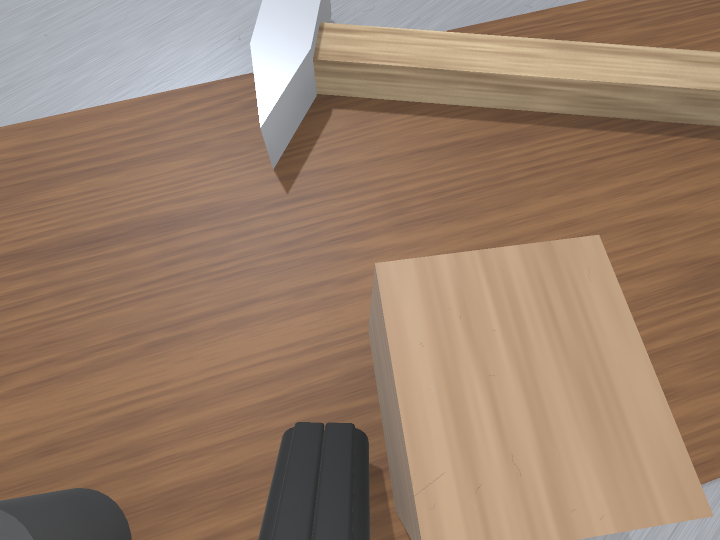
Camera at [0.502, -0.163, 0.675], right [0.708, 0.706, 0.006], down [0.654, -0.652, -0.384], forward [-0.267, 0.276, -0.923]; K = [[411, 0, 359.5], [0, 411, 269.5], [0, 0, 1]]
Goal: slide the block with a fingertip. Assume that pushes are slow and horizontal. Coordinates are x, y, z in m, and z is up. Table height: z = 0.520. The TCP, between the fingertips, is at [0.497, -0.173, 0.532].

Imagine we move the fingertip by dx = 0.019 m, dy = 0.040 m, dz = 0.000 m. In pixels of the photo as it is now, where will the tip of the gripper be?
[452, 401]

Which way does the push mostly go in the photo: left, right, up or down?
right

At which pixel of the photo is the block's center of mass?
[483, 391]

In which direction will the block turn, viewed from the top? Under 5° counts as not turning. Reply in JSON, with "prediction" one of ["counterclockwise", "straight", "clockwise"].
{"prediction": "straight"}
